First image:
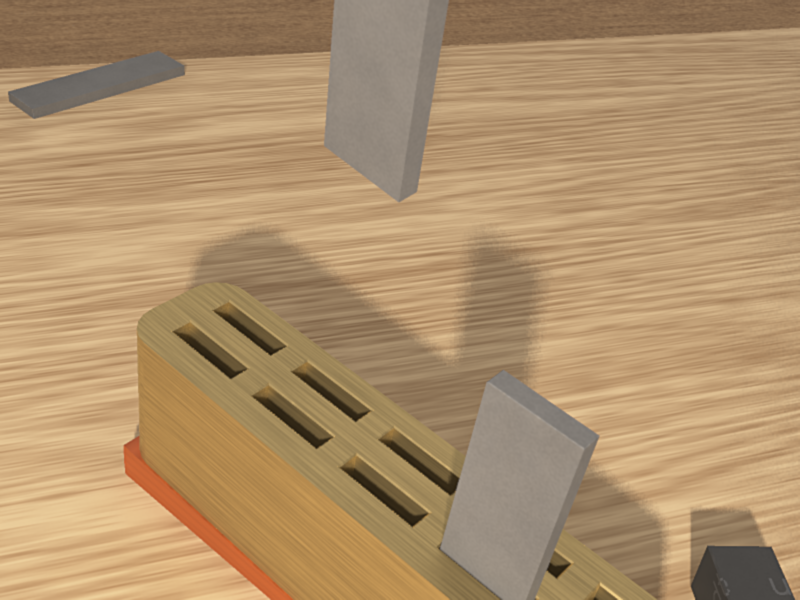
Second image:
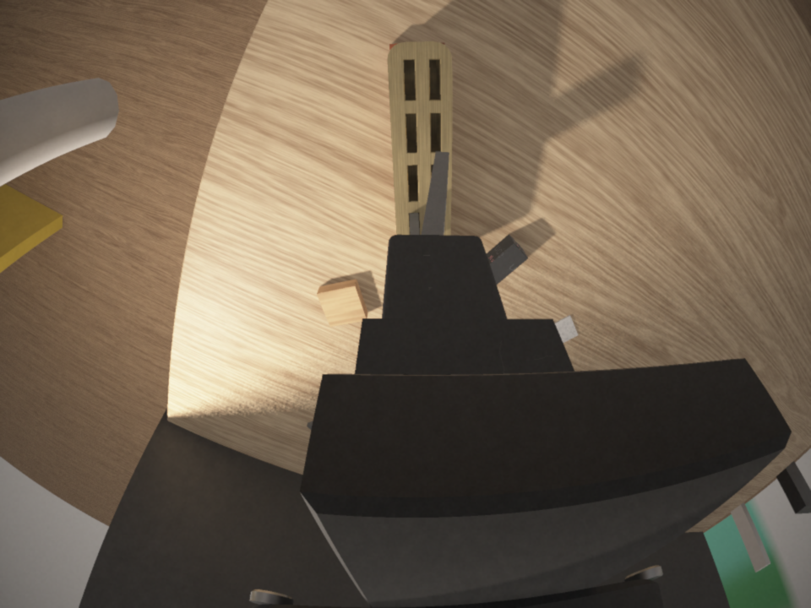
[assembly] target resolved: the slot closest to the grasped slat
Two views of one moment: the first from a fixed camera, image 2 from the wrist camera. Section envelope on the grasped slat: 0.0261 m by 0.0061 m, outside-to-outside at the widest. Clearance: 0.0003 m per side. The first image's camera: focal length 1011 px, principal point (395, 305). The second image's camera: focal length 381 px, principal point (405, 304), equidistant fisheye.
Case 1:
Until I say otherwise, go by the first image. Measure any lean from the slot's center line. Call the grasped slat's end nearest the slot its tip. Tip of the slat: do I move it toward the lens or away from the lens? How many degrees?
Toward the lens, 8°

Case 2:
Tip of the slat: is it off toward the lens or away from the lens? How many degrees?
Away from the lens, 8°

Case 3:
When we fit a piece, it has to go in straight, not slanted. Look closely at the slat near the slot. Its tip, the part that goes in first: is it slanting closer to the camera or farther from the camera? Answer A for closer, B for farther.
B

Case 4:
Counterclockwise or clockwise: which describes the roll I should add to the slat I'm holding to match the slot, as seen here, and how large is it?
Counterclockwise, 2°.

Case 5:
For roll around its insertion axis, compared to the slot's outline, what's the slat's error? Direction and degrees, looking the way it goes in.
Clockwise 2°

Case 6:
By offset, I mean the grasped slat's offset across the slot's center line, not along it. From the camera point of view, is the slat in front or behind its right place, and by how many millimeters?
In front, 5 mm

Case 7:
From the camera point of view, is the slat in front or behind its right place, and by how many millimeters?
In front, 5 mm

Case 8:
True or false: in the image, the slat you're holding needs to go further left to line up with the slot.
True

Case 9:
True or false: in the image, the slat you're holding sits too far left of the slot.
False
